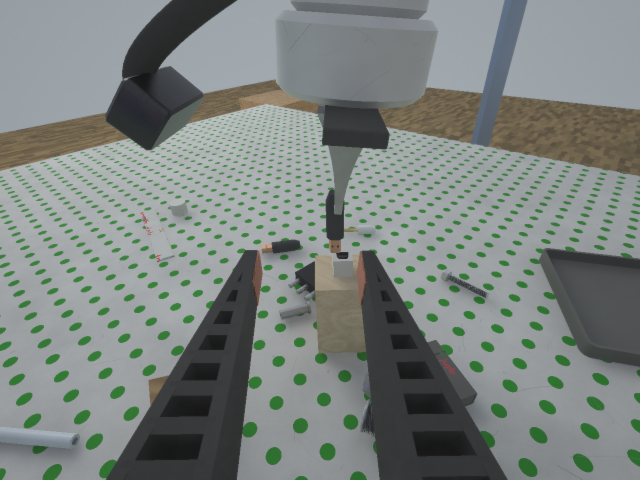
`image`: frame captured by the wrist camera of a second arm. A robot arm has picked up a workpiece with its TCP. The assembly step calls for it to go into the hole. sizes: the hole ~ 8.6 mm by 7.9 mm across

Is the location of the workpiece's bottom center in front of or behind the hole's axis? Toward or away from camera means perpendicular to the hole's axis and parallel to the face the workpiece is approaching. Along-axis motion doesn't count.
in front
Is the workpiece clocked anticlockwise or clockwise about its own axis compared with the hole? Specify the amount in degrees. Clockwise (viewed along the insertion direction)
Unclear from this view: somewhere between 17 degrees clockwise and 16 degrees anticlockwise. I'd look again from closer, or from another side.
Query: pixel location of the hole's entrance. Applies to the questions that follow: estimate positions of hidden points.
(342, 255)
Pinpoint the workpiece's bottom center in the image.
(335, 250)
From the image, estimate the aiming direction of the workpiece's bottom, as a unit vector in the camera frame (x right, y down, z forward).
[0.03, 0.82, 0.57]
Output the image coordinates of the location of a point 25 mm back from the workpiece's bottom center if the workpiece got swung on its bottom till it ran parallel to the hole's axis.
(335, 218)
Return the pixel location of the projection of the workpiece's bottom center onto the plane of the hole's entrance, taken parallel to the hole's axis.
(335, 258)
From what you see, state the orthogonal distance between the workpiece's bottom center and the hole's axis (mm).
6.0 mm
